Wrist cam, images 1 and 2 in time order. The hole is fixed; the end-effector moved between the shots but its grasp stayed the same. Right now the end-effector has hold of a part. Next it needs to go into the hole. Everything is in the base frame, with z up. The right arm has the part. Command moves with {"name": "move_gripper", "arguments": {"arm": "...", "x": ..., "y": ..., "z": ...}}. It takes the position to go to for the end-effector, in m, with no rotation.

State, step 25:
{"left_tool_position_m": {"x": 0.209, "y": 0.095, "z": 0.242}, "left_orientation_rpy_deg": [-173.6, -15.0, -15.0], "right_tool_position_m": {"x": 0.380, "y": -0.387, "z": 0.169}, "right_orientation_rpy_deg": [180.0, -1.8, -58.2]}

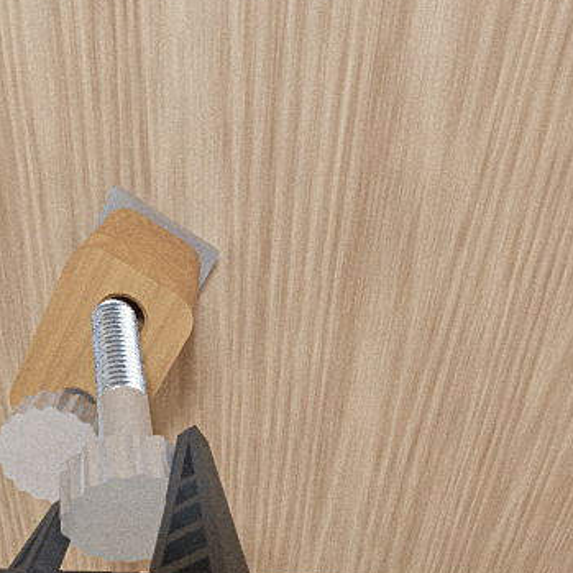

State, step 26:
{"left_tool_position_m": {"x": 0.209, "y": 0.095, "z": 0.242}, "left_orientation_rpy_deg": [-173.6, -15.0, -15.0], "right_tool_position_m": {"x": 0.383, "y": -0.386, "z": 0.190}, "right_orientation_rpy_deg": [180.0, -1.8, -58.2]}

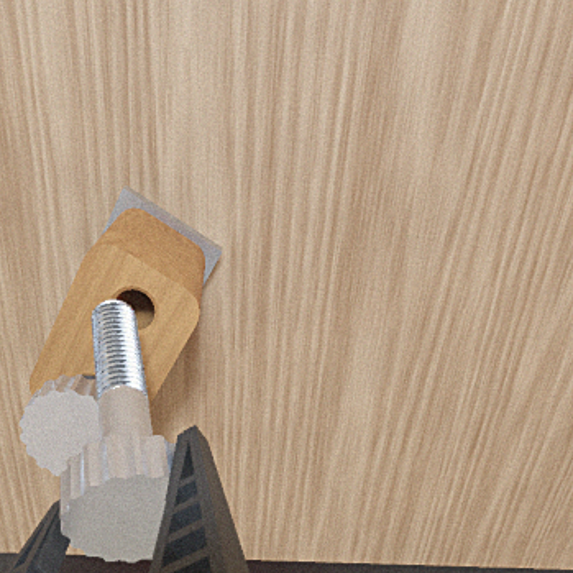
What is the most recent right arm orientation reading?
[180.0, -1.8, -58.2]

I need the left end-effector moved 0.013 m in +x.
{"name": "move_gripper", "arguments": {"arm": "left", "x": 0.222, "y": 0.095, "z": 0.242}}
